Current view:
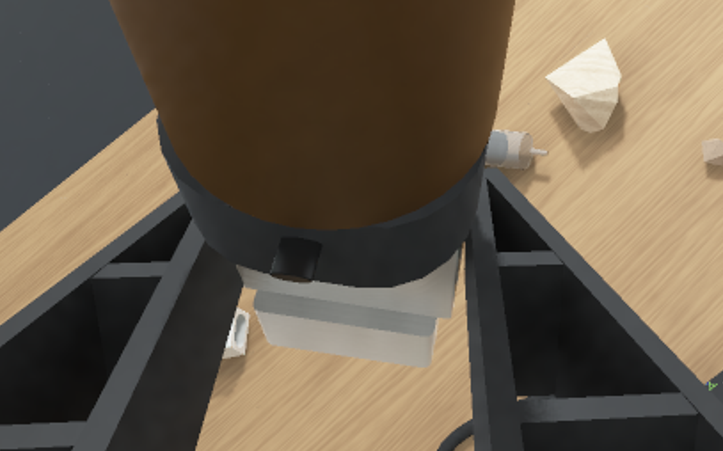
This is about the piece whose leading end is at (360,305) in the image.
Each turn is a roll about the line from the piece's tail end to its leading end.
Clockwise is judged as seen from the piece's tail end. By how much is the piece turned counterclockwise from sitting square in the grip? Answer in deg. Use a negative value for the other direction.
-10.5
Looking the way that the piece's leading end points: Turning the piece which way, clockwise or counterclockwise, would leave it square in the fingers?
counterclockwise
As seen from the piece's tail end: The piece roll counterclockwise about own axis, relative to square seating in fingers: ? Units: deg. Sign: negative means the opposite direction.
-10.5
